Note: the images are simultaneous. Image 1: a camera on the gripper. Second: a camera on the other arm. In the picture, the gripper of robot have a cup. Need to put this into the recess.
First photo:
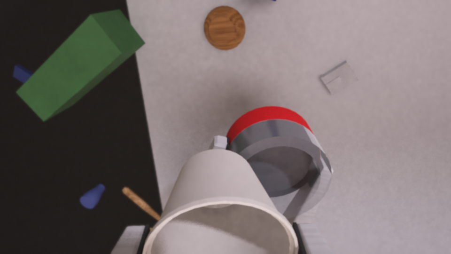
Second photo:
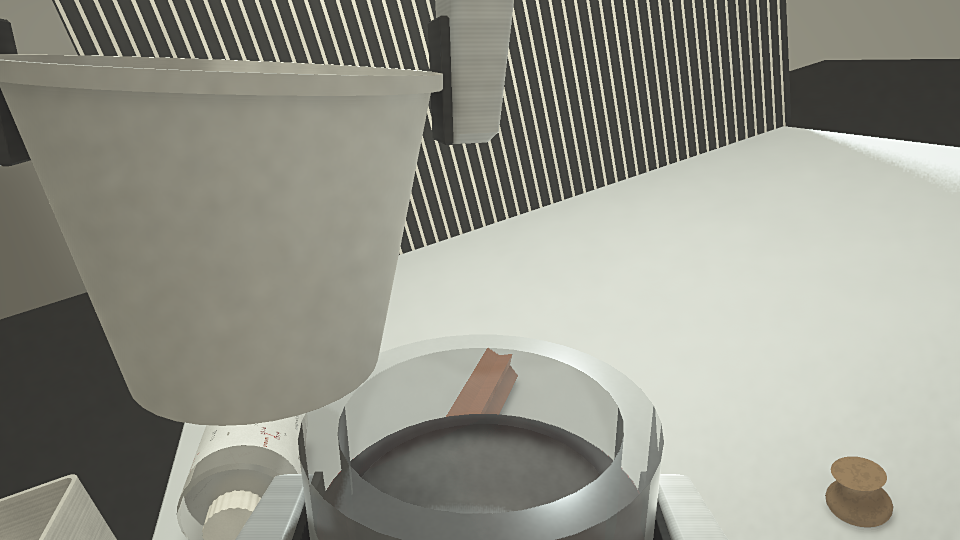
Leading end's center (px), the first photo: (216,180)
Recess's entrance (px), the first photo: (278,181)
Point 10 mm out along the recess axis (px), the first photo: (282,195)
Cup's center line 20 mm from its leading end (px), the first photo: (218,210)
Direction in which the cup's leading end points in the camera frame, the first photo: [-0.08, -0.47, 0.88]
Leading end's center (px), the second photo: (260,359)
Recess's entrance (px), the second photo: (480,412)
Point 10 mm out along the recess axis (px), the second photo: (480,356)
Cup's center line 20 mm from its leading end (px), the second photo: (250,234)
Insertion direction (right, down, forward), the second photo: [0.01, 0.94, 0.34]
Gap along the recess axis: 9.6 mm
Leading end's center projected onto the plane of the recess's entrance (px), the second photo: (268,412)
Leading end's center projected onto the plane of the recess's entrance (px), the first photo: (216,168)

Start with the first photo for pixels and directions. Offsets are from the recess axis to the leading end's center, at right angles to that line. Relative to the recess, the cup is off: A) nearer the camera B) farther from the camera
A

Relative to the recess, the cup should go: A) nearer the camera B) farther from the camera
B

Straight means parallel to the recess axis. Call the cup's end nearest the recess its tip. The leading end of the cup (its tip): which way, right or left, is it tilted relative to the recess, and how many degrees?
Left, 3°

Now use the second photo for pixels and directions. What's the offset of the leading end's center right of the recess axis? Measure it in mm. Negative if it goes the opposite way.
-33.1

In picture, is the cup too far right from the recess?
No
